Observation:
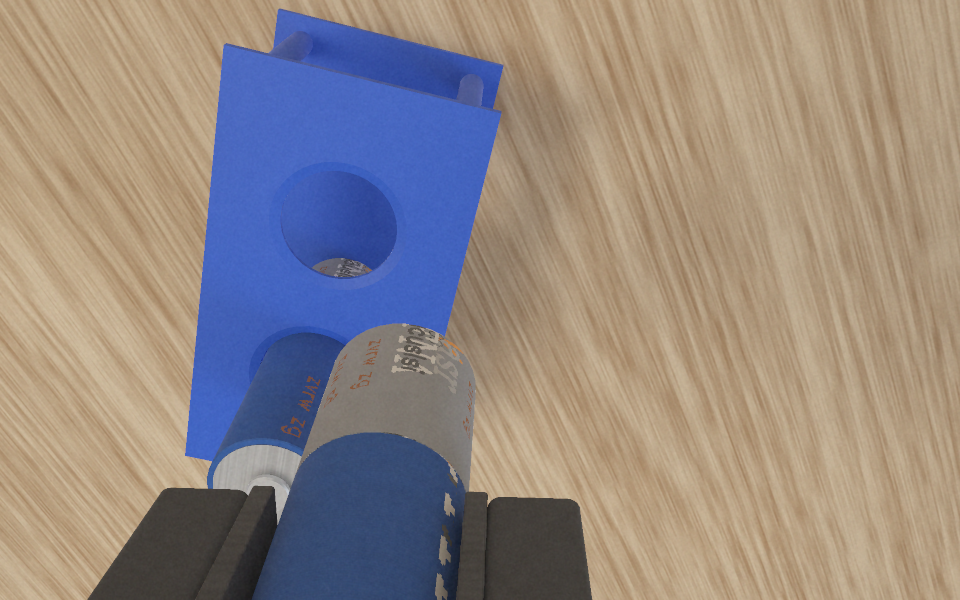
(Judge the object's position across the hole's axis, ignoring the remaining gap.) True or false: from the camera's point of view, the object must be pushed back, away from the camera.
False

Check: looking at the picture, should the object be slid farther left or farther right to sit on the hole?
Farther left

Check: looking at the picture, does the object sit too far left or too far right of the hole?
Too far right

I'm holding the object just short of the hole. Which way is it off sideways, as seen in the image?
Right.
